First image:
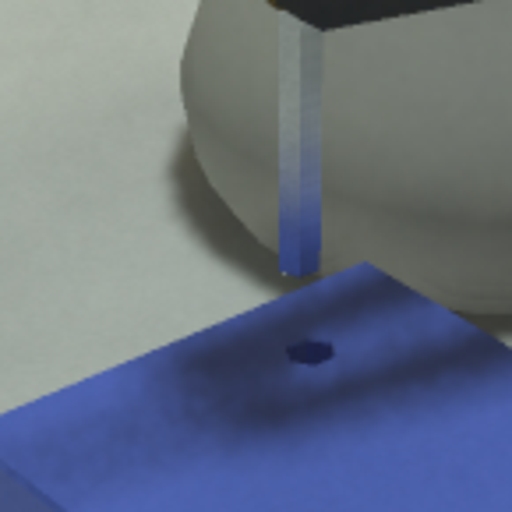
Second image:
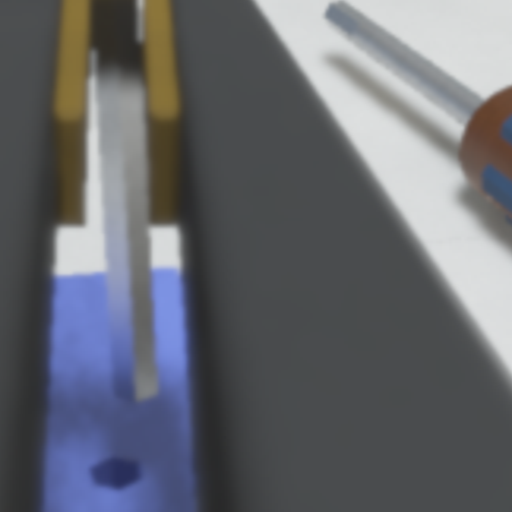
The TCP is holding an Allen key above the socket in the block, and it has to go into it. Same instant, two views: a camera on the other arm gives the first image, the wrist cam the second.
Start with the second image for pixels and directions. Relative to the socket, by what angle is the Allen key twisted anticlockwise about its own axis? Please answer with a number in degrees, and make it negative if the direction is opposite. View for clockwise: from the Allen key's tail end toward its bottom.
-7
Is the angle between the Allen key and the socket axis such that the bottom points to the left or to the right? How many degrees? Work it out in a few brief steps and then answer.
Bottom at (135, 389)
30 mm back along its center line: (118, 74)
If it were straight, that would be at (132, 74)
The difference has a component of 14.0 px to the left
At about 12.47 px/mm, that's 14.0 / 12.47 = 1.1 mm
Its tail end leans asin(1.1 / 30) = 2° that way, so its bottom points to the right
So: 2 degrees right
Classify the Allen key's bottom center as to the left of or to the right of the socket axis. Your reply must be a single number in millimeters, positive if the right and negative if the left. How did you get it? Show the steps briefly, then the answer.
Bottom at (135, 389), socket at (115, 471)
Gap along the axis ≈ 8.5 mm
Pushed straight in, it lands at (136, 470)
Its miss has a component of 21.0 px to the right
Scale that way ≈ 11.29 px/mm
Offset = 21.0 / 11.29 = 1.9 mm
So: 1.9
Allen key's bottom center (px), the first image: (299, 266)
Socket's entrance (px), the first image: (310, 351)
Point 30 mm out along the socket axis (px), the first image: (307, 65)
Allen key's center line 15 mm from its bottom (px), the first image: (300, 126)
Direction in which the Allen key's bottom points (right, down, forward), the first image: [0.10, 0.74, 0.66]
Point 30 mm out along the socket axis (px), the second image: (110, 169)
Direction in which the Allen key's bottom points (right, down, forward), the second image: [0.04, 0.93, 0.37]
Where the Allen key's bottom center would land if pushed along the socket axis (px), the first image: (300, 343)
